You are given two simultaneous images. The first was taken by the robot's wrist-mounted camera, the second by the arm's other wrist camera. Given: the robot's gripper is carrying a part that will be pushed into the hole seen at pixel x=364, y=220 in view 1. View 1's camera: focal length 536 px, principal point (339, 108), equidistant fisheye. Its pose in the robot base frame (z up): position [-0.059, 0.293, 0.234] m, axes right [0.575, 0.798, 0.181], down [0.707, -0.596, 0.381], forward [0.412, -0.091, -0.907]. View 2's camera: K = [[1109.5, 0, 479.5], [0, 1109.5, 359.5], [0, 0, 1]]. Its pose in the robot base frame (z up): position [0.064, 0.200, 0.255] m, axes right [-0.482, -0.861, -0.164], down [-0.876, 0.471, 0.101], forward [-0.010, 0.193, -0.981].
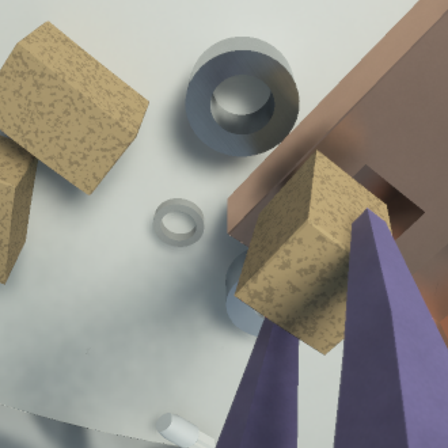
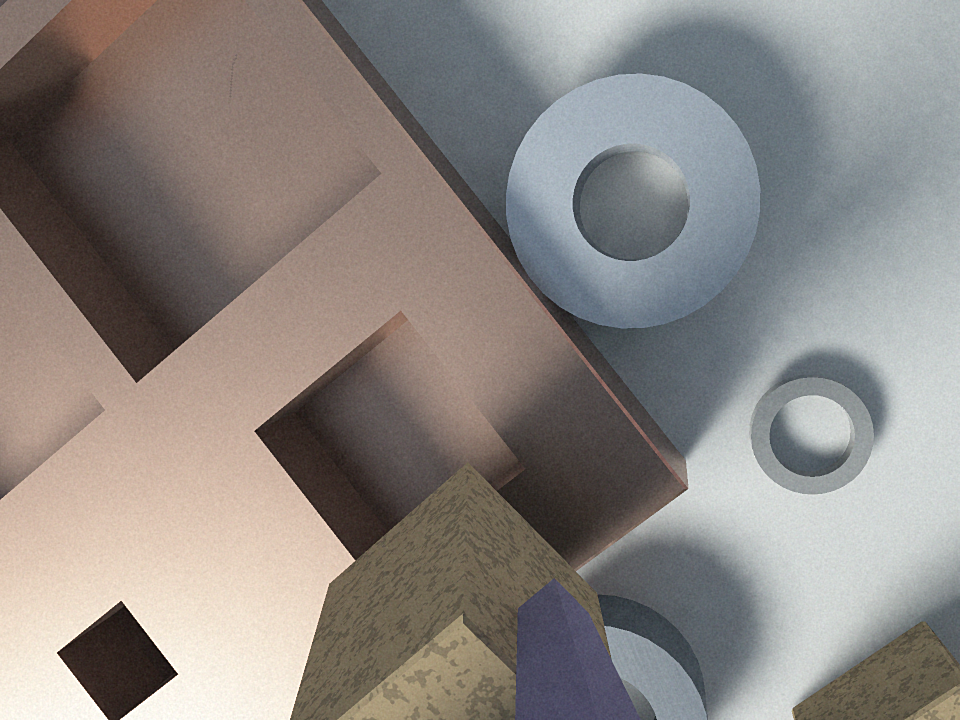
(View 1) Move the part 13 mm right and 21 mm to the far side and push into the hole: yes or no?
No. Tilt the part's rear end 7.7° right and 10.5° to the far side, pivoting on its leading end. Roll it 3.3° clockwise, as seen from its rear end. Then make that move, and push it straight in.
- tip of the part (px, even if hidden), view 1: (322, 208)
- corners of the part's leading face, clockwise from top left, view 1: (317, 151), (383, 204), (327, 260), (262, 212)
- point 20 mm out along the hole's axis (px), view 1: (377, 252)
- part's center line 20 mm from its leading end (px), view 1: (320, 237)
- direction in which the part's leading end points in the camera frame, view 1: [0.00, -0.26, 0.97]
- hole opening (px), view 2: (387, 449)
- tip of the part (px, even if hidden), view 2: (463, 586)
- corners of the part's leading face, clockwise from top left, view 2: (335, 582), (467, 466), (590, 590), (459, 699)
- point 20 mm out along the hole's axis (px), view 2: (355, 473)
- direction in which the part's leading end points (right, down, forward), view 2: [0.00, -0.26, 0.97]
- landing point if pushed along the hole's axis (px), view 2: (478, 560)
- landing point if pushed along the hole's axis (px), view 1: (316, 186)
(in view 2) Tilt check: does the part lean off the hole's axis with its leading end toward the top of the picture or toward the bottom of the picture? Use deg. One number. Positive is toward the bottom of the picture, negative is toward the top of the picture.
-9.0
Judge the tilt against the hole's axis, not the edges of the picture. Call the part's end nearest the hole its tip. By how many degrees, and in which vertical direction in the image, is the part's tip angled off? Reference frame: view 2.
9.0° up
